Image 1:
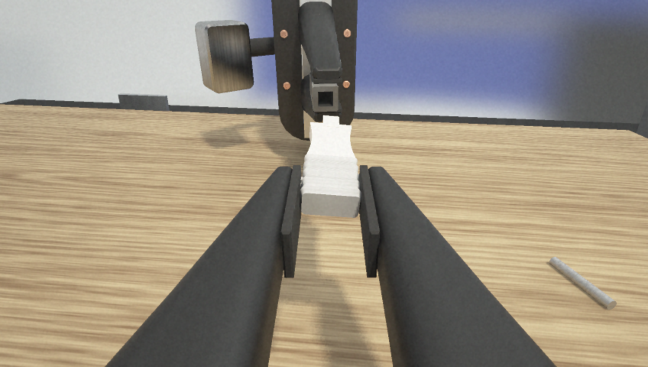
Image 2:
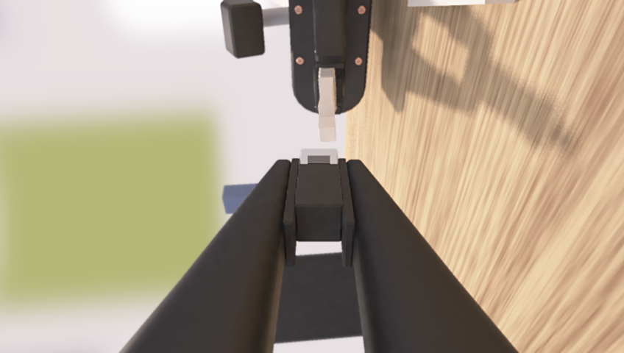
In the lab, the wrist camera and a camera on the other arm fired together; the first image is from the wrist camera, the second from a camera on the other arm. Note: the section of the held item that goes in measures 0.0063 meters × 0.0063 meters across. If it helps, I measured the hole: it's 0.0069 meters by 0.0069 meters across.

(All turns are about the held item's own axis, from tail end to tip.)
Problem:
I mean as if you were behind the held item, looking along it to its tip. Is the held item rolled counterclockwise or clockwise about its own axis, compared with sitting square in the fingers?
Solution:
clockwise
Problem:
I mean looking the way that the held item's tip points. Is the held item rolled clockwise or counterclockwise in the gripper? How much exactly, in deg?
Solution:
5° clockwise
